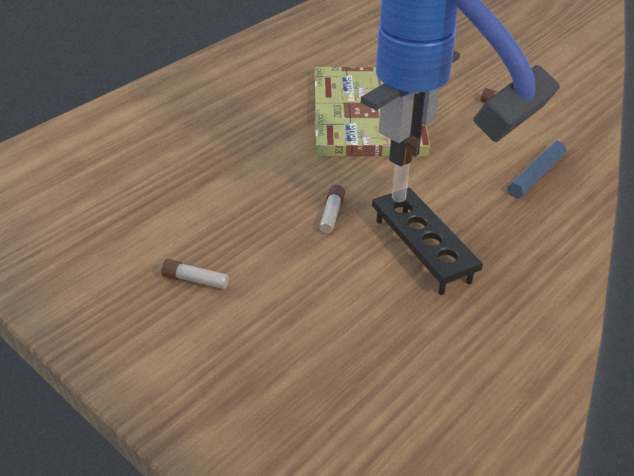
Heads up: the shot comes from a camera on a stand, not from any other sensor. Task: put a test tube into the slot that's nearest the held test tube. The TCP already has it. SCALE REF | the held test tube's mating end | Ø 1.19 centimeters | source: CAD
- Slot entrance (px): x=402, y=206
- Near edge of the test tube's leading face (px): x=398, y=202
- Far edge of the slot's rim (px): x=403, y=200
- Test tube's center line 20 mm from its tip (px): x=400, y=179
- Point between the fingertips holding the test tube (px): x=404, y=157
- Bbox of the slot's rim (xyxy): [393, 200, 412, 212]
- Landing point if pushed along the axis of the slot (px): x=398, y=203
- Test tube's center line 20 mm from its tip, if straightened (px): x=400, y=179
